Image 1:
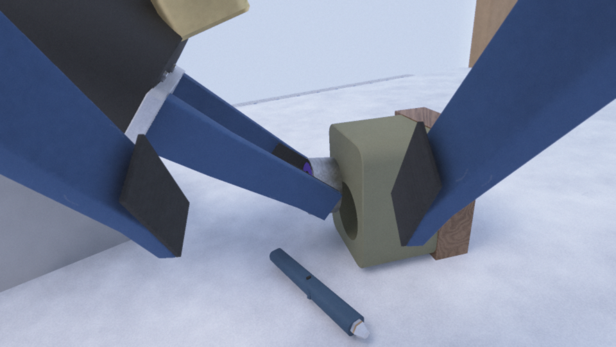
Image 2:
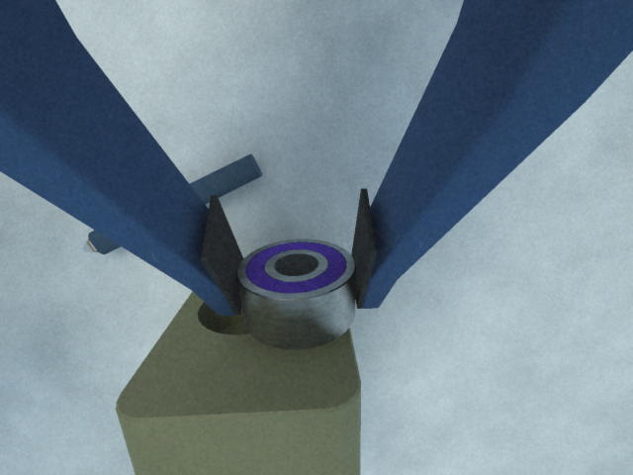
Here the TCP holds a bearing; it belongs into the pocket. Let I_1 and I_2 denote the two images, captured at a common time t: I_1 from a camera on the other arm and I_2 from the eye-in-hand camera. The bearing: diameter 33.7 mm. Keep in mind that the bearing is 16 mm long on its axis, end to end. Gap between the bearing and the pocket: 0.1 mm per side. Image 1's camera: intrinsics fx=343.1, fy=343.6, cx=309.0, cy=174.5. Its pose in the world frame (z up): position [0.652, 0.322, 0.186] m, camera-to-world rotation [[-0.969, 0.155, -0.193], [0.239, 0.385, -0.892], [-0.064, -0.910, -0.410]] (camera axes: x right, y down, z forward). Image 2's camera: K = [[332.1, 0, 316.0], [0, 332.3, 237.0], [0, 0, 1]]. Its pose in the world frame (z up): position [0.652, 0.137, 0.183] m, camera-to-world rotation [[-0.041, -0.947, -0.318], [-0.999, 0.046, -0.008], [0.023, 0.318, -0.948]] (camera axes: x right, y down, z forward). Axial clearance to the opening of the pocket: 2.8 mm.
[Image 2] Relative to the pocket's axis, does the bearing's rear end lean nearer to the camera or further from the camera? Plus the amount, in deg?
7 deg nearer

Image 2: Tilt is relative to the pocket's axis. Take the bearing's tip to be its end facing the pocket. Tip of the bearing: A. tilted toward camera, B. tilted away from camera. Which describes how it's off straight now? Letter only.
B

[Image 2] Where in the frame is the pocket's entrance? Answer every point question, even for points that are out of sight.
(250, 304)

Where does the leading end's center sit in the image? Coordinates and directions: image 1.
(332, 184)

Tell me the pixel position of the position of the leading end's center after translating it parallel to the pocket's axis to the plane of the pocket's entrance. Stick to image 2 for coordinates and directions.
(300, 317)

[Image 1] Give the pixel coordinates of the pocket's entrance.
(347, 210)

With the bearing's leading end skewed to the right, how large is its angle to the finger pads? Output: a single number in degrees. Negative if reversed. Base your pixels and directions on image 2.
0

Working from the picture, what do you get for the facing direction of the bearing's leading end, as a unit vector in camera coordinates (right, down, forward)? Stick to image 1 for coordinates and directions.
[0.97, -0.05, 0.24]

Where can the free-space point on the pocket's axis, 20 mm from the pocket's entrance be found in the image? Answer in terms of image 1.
(313, 216)

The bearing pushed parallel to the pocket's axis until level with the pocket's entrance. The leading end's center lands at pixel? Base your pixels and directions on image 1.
(337, 184)

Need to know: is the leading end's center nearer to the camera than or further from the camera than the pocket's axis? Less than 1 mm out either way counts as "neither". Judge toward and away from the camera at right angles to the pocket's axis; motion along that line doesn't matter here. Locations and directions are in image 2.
nearer

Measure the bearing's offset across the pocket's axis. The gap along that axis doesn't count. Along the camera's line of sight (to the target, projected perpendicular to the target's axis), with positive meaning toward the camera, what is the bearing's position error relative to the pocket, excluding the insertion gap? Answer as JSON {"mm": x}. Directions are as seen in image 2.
{"mm": 12}

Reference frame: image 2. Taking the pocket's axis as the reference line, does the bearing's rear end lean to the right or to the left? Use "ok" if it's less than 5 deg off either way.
ok

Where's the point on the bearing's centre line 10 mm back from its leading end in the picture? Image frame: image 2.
(297, 281)

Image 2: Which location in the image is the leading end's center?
(299, 309)

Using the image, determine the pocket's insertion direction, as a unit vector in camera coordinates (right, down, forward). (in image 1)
[0.97, -0.15, 0.19]

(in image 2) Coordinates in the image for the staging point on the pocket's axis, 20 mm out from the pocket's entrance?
(244, 248)

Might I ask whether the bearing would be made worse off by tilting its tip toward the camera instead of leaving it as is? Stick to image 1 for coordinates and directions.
No
